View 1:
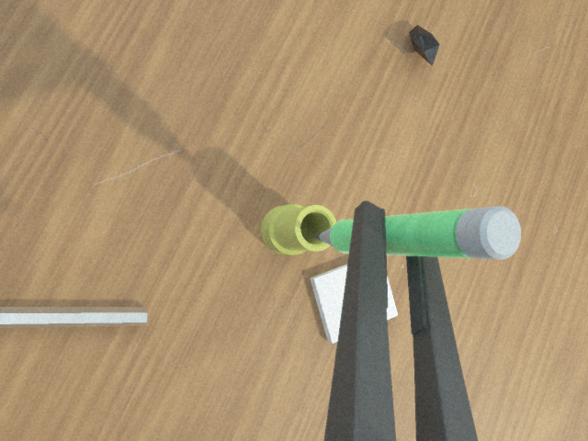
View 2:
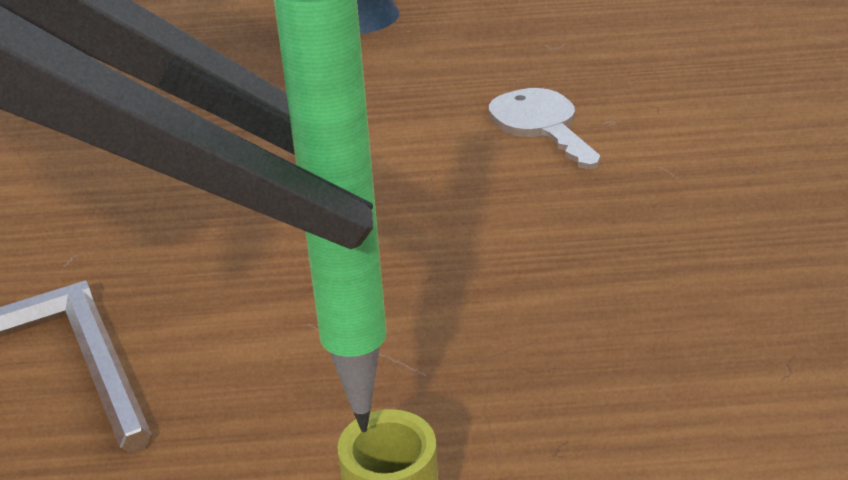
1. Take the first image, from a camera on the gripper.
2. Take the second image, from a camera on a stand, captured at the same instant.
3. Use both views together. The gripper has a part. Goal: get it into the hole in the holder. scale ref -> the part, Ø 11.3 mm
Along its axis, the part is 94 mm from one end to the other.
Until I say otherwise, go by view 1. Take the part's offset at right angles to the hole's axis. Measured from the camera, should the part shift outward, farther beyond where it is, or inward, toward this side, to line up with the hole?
Outward
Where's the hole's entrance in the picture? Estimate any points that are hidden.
[316, 228]
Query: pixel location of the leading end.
[317, 237]
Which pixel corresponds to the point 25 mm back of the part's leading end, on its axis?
[348, 236]
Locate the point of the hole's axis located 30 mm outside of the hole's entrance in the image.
[354, 225]
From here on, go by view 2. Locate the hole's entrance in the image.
[386, 443]
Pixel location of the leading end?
[364, 430]
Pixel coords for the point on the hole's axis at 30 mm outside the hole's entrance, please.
[374, 316]
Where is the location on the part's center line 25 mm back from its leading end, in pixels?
[351, 323]
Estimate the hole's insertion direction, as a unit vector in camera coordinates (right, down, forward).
[0.05, 0.81, 0.58]
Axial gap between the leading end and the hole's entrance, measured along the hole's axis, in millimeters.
4 mm
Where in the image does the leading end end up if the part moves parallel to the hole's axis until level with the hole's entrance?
[365, 445]
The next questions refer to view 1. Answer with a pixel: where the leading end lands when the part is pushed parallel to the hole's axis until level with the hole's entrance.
[312, 237]
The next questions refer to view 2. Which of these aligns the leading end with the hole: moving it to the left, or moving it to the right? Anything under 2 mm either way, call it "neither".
Right
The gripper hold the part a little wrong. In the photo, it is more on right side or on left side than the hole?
Left side
